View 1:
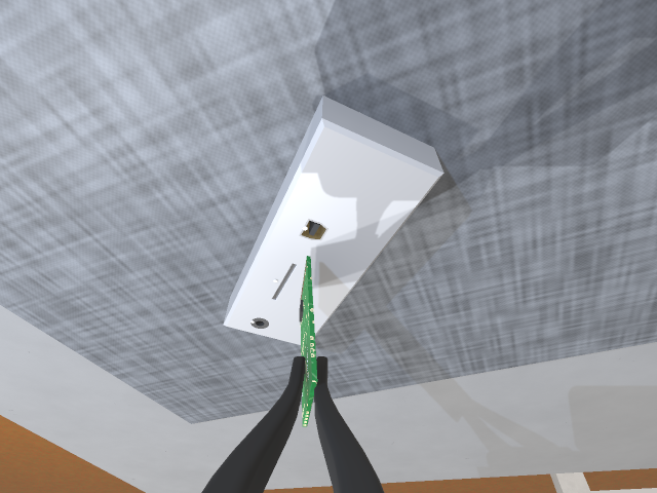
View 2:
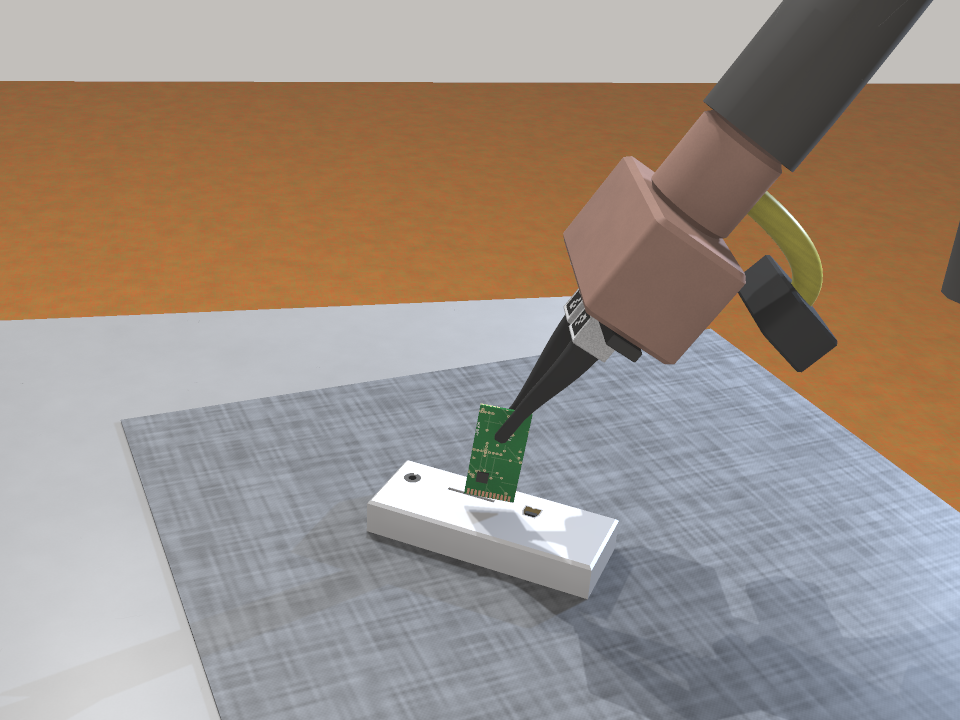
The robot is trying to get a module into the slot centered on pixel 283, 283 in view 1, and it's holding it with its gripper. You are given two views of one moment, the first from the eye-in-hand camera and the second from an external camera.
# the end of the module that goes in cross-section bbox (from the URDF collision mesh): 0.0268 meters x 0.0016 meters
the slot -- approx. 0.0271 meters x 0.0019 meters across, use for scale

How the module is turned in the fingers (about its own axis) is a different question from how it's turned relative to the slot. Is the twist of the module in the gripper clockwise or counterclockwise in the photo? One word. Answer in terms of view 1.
clockwise

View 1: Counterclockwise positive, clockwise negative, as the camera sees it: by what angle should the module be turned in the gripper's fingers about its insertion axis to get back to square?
9°

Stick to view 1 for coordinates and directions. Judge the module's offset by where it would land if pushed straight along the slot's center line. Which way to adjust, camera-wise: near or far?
Far.

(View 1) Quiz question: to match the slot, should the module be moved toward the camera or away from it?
Away from it

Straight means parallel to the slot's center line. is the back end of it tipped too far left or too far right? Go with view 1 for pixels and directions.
right

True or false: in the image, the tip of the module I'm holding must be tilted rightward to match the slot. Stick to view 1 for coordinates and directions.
True

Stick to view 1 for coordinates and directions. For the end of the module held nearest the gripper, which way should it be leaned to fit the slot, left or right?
left

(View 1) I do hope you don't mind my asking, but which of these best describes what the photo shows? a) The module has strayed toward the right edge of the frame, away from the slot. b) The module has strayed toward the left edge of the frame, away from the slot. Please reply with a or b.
a

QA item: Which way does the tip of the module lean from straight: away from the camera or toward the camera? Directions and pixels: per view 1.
The tip leans 6° away from the camera.

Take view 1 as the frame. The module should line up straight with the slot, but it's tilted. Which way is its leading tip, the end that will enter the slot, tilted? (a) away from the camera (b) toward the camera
a

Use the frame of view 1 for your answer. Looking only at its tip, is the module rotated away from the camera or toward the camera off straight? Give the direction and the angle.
Away from the camera, 6°

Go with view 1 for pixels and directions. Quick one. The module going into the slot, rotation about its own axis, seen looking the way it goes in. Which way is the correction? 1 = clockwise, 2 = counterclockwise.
1

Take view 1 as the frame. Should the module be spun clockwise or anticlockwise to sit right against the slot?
clockwise

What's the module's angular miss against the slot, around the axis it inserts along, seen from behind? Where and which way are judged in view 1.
16 degrees counterclockwise
